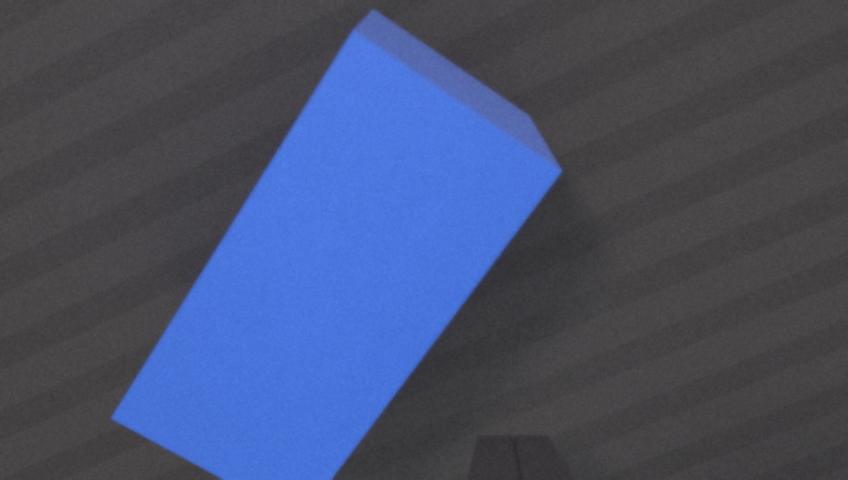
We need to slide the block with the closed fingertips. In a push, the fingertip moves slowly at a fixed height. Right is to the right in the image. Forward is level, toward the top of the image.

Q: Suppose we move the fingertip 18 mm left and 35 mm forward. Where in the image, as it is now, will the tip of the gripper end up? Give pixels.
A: (360, 189)

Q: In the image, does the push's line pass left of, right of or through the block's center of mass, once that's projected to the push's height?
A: Right of it

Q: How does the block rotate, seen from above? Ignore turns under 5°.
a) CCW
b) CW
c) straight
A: a

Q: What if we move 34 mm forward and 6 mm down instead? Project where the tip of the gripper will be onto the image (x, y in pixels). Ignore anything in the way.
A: (517, 185)

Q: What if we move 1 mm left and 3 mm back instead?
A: (500, 477)
